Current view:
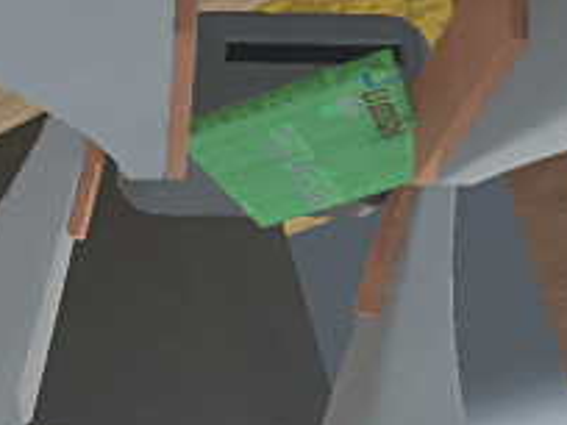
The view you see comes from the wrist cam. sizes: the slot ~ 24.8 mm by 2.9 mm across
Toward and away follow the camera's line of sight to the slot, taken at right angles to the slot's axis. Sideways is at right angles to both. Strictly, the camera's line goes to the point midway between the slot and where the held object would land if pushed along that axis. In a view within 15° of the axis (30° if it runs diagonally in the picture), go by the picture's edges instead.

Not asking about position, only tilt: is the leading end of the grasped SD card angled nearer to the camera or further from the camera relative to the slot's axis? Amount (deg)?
10° further
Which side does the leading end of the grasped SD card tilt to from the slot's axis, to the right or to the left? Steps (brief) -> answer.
Leading end at (346, 195)
30 mm back along its center line: (283, 103)
If it were straight, that would be at (400, 87)
The difference has a component of 102.7 px to the left
At about 9.47 px/mm, that's 102.7 / 9.47 = 10.8 mm
Its tail end leans asin(10.8 / 30) = 21° that way, so its leading end points to the right
So: Right
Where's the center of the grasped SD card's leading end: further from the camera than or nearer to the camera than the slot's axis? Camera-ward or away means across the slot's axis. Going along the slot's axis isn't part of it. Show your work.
Leading end at (346, 195), slot at (313, 50)
Gap along the axis ≈ 5.7 mm
Pushed straight in, it lands at (338, 210)
Its miss has a component of 141.6 px nearer to the camera
Scale that way ≈ 6.73 px/mm
Offset = 141.6 / 6.73 = 21.0 mm
So: Nearer
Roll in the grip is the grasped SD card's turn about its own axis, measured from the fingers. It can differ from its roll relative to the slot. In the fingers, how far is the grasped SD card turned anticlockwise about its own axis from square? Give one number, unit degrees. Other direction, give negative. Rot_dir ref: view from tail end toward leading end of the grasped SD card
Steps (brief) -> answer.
Across its leading end, its midline runs from (261, 221) to (436, 167)
Square in the fingers, that would run from (259, 205) to (438, 184)
So it's rolled about 11° anticlockwise
So: 11
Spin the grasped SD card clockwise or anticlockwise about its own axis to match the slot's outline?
Clockwise
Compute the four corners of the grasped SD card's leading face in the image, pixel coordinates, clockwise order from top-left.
(259, 214), (434, 159), (438, 174), (262, 228)
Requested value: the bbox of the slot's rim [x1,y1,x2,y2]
[226, 39, 400, 62]
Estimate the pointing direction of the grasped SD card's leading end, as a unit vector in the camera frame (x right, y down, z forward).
[0.39, 0.11, 0.91]
